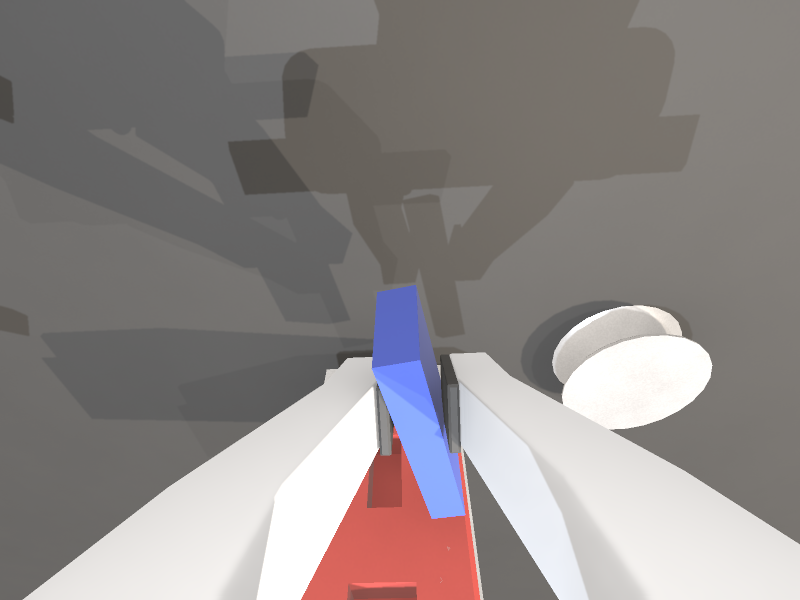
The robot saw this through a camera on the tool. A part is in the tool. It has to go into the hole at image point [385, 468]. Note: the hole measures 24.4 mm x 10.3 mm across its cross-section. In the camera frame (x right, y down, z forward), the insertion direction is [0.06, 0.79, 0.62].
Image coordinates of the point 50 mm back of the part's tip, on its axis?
x=406, y=355
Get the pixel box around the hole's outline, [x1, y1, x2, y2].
[366, 434, 401, 508]
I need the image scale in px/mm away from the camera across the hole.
3.0
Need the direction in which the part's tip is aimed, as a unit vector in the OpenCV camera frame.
[0.23, 0.77, 0.60]
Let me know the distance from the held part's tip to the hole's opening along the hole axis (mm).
9 mm
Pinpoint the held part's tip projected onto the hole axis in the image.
x=383, y=452
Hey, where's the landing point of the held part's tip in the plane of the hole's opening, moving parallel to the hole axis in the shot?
x=444, y=491
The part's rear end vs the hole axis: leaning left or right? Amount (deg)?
left, 10°
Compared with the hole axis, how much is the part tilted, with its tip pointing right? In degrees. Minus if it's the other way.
10
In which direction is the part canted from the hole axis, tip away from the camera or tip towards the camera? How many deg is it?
towards, 1°
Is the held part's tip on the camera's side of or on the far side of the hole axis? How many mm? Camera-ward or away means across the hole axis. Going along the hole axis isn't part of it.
camera's side, 9 mm
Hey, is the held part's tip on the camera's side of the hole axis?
yes
